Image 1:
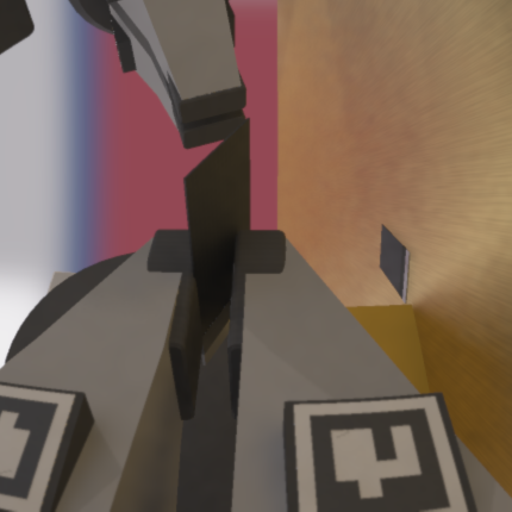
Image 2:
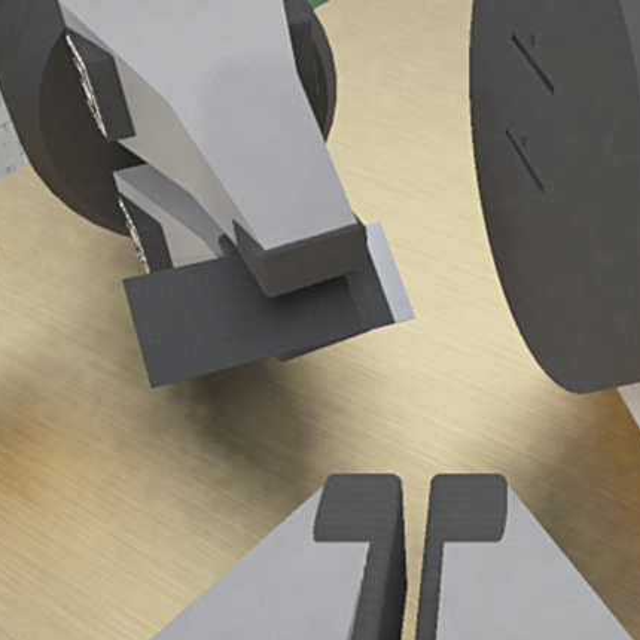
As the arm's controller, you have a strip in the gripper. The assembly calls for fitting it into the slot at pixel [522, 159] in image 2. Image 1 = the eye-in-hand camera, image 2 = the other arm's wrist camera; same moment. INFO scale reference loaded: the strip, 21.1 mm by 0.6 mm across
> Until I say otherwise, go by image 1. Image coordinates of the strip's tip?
(228, 331)

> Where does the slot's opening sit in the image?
(164, 395)

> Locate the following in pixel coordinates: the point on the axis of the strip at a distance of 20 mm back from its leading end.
(225, 267)

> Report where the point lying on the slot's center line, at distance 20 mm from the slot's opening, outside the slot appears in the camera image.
(151, 359)

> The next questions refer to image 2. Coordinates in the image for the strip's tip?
(397, 269)

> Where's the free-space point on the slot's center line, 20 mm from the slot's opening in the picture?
(418, 173)

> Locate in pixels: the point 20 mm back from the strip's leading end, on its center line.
(294, 294)

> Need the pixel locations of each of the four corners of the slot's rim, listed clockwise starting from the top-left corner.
(504, 126), (542, 187), (542, 195), (504, 134)

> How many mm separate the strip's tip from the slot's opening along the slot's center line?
25.6 mm

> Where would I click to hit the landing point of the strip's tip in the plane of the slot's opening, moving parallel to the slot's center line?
(523, 249)

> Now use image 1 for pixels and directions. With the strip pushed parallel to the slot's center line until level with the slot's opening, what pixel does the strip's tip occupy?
(233, 381)

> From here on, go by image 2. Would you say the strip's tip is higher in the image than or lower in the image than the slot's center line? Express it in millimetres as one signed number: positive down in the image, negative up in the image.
16.9

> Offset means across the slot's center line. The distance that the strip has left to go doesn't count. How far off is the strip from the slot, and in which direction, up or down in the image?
16.9 mm down

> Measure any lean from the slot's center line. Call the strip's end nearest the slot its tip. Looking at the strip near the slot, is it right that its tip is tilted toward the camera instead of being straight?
No

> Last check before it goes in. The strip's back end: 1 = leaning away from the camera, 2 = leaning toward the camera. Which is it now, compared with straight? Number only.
2

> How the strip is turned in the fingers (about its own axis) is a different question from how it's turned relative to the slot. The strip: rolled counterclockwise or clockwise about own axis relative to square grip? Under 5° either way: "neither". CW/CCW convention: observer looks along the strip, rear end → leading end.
clockwise

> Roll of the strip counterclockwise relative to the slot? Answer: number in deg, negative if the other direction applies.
-26

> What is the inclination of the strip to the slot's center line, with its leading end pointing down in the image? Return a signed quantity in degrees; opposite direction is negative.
-4

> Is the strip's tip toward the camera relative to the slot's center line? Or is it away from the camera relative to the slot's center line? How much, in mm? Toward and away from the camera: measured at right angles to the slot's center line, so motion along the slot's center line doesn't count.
6.4 mm away

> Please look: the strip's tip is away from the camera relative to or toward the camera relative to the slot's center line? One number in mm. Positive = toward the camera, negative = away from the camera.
-6.4
